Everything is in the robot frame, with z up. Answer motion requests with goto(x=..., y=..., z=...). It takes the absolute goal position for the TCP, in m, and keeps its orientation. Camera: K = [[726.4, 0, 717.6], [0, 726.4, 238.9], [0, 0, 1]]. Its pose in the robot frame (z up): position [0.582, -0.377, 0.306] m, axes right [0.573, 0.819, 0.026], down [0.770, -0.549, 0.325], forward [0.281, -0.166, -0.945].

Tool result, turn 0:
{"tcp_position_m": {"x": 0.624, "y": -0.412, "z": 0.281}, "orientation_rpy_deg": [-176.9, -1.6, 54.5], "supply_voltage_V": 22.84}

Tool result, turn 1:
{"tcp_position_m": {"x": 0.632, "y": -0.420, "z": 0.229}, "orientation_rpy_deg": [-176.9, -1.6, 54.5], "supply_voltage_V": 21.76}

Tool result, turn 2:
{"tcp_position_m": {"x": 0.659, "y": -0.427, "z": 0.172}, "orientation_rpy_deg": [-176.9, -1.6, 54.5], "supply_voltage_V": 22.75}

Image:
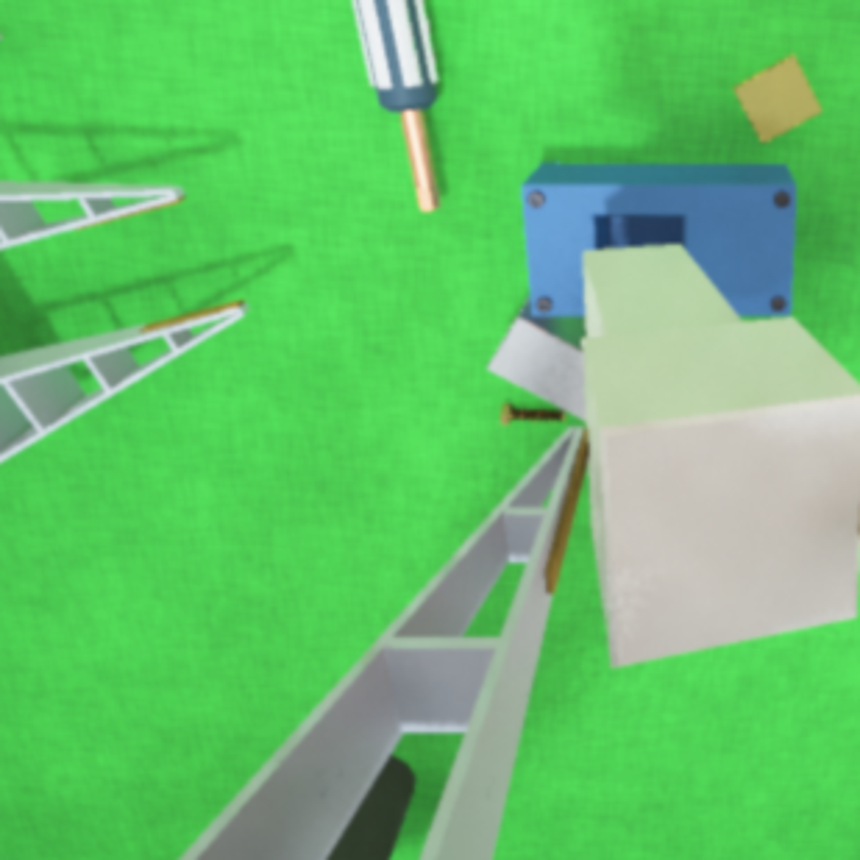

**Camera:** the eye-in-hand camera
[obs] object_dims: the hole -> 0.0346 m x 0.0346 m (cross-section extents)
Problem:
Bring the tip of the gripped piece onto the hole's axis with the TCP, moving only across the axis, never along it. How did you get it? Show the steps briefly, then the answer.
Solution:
Now at {"x": 0.659, "y": -0.427, "z": 0.172}
Move by {"x": -0.001, "y": 0.001, "z": 0.000}
x: 0.659 - 0.001 = 0.658
y: -0.427 + 0.001 = -0.426
z: 0.172 + 0.000 = 0.172
Answer: goto(x=0.658, y=-0.426, z=0.172)
